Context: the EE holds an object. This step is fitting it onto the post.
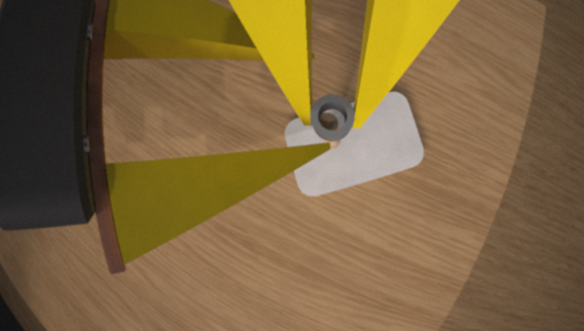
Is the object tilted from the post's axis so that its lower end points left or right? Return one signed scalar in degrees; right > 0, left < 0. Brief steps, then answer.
Lower end at (332, 121)
10 mm back along its center line: (332, 118)
If it were straight, that would be at (331, 117)
The difference has a component of 1.1 px right
At about 2.1 px/mm, that's 1.1 / 2.1 = 0.5 mm
Its back end leans asin(0.5 / 10) = 3° that way, so its lower end points left
=> -3
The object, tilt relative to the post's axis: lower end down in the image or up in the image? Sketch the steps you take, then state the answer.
Lower end at (332, 121)
10 mm back along its center line: (332, 118)
If it were straight, that would be at (331, 117)
The difference has a component of 1.1 px down in the image
At about 2.06 px/mm, that's 1.1 / 2.06 = 0.5 mm
Its back end leans asin(0.5 / 10) = 3° that way, so its lower end points up in the image
=> Up
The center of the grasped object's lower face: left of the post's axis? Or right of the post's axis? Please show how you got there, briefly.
Lower end at (332, 121), post at (326, 122)
Gap along the axis ≈ 5.1 mm
Pushed straight on, it lands at (332, 123)
Its miss has a component of 6.1 px right
Scale that way ≈ 1.9 px/mm
Offset = 6.1 / 1.9 = 3.2 mm
=> Right
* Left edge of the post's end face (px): (318, 123)
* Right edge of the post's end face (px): (334, 122)
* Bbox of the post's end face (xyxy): [318, 115, 334, 130]
